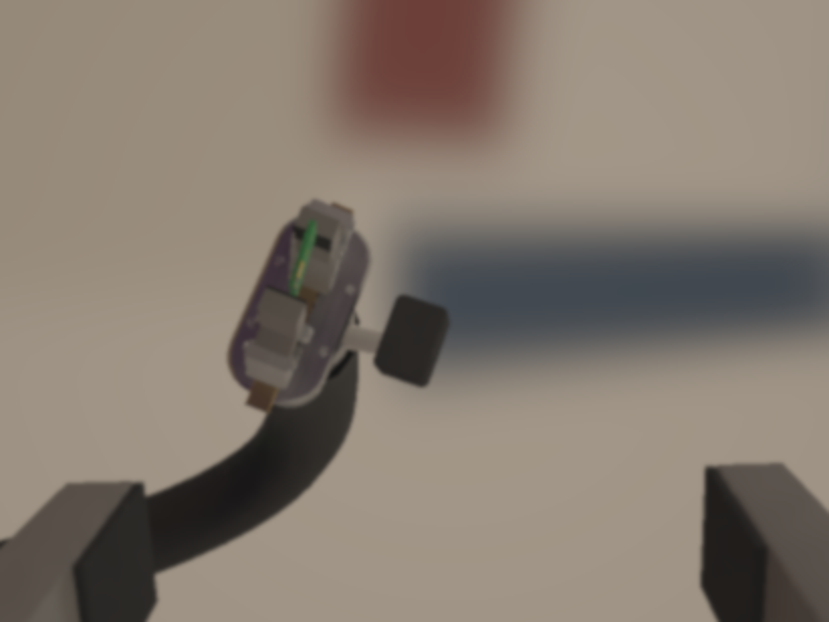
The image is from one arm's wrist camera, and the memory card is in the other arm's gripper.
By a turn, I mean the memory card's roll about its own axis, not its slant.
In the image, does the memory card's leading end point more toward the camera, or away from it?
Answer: Toward
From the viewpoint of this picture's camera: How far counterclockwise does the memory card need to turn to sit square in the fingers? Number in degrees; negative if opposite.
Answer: -5
